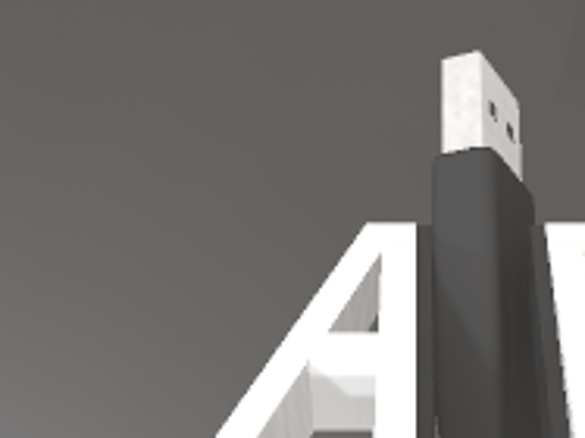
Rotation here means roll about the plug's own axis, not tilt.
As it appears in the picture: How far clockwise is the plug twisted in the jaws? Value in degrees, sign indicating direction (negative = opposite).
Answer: -24
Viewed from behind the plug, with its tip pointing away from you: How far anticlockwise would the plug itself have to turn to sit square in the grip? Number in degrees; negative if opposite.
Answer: -24
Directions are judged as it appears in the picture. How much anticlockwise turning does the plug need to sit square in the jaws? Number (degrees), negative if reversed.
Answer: -24
